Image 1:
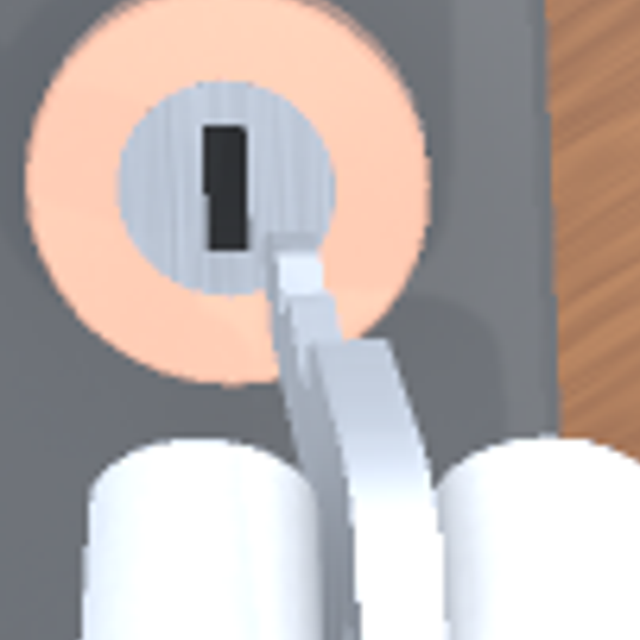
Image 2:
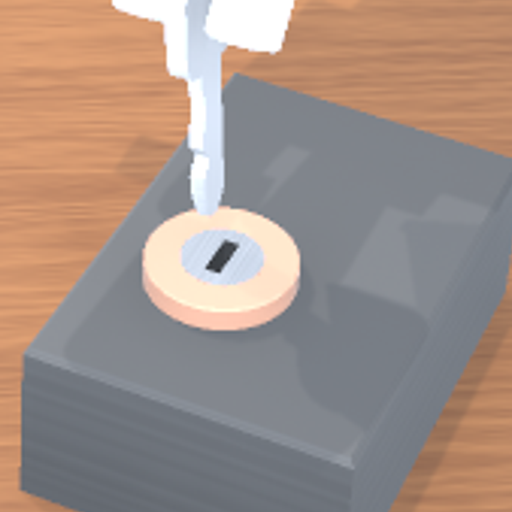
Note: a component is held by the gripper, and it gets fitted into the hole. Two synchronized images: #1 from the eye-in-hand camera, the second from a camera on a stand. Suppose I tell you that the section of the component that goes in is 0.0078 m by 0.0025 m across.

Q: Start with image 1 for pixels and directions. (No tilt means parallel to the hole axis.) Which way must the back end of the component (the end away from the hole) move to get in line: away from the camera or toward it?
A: Toward it
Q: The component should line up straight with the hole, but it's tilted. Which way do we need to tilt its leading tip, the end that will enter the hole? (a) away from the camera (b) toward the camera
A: a
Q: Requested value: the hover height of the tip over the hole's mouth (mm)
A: 6.7 mm
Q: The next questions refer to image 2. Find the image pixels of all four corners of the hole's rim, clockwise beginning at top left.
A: [224, 239], [239, 244], [219, 274], [204, 269]
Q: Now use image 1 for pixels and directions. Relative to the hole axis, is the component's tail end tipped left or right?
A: Right
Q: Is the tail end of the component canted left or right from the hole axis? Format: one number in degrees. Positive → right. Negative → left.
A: 8
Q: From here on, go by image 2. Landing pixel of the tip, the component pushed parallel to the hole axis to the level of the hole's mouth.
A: [205, 243]
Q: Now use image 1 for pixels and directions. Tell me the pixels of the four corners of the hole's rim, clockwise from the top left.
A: [201, 125], [245, 124], [249, 251], [206, 251]
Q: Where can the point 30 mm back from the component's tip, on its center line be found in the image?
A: [351, 512]
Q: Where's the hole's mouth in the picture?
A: [225, 188]
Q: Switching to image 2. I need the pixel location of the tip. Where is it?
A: [207, 211]
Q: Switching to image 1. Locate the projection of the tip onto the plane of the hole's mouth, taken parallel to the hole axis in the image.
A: [286, 216]
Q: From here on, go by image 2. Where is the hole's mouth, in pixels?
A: [222, 256]
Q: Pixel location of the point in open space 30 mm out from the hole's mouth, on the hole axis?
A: [232, 110]
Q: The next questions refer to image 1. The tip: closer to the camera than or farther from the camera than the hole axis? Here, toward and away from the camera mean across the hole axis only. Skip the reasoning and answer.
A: Farther
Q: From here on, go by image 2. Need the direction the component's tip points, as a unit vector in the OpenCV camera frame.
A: [0.00, 0.90, 0.44]
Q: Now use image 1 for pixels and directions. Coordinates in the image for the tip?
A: [284, 252]
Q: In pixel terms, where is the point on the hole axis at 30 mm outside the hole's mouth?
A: [199, 371]
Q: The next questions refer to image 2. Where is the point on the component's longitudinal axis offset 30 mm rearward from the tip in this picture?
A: [202, 48]
